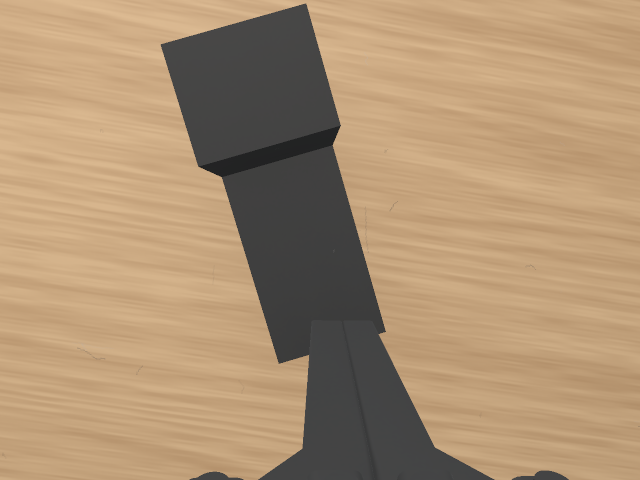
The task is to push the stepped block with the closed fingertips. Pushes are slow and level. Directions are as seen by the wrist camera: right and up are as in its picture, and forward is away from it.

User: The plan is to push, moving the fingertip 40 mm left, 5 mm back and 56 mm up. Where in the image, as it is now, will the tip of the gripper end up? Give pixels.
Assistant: (176, 136)

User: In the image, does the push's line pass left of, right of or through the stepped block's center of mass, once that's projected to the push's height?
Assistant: Left of it

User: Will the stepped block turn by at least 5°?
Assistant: Yes

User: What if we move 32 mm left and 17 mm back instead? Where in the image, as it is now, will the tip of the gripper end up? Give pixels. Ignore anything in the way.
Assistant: (194, 382)

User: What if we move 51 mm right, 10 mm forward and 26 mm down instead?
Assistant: (521, 443)
